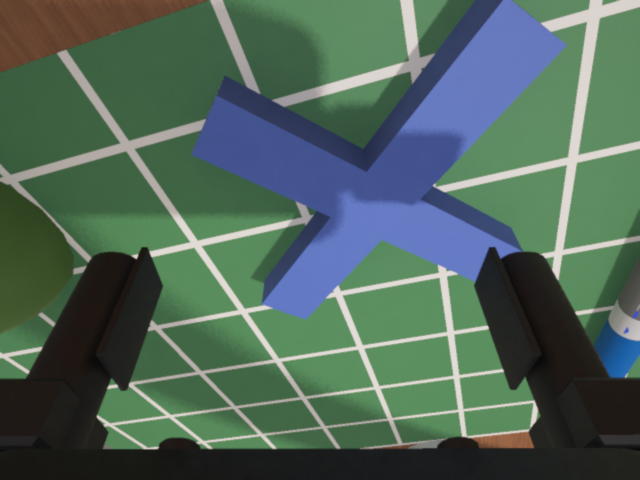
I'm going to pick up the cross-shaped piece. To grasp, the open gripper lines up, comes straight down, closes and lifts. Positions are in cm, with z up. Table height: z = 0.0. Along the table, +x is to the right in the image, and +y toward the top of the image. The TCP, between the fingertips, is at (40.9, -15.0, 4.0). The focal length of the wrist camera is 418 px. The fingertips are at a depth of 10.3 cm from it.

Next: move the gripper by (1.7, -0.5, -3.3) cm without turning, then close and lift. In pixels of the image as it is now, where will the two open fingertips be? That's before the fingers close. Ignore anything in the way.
(246, 198) and (501, 198)

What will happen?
It's held firmly, and lifts cleanly.

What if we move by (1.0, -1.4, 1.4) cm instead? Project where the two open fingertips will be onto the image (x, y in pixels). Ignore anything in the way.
(195, 346) and (522, 346)

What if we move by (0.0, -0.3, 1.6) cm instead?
(138, 329) and (498, 328)
